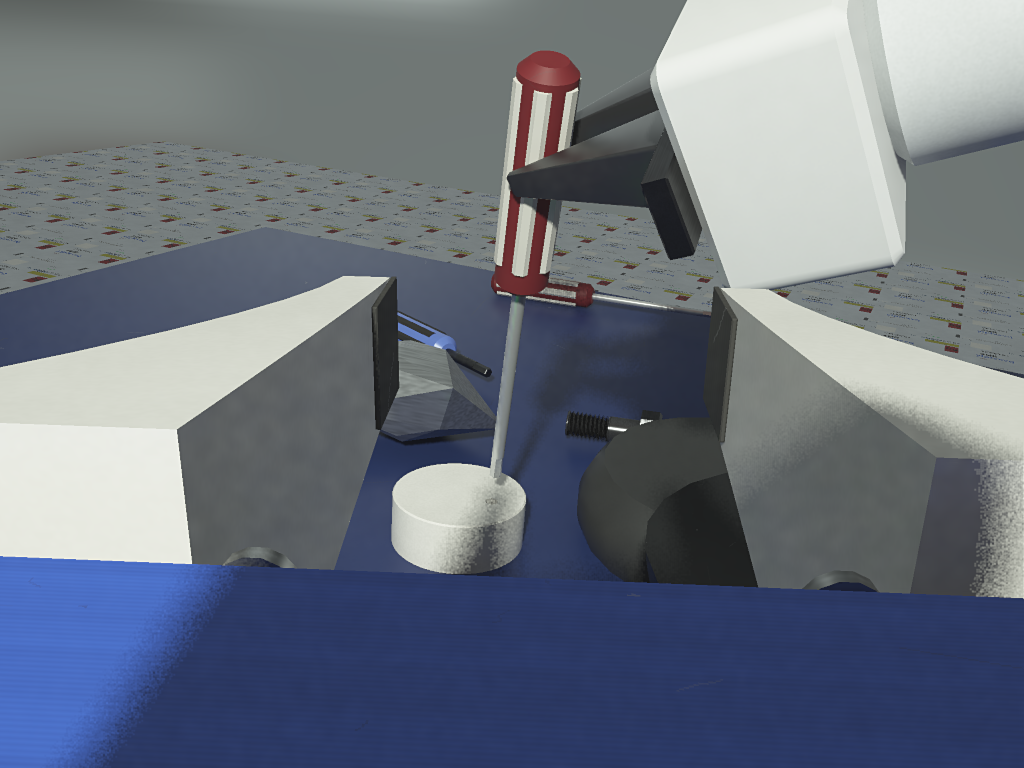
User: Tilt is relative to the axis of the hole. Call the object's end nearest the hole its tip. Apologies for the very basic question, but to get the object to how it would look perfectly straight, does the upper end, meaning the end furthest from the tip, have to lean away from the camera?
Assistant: Yes
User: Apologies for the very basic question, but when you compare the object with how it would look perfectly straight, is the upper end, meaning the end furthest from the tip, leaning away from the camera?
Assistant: No
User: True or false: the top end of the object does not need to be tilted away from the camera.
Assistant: False
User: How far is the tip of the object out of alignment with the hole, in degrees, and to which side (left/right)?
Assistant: 2 degrees, left
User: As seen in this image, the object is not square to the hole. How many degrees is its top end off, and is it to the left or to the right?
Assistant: 2 degrees, to the right
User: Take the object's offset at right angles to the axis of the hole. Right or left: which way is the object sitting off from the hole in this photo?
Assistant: right
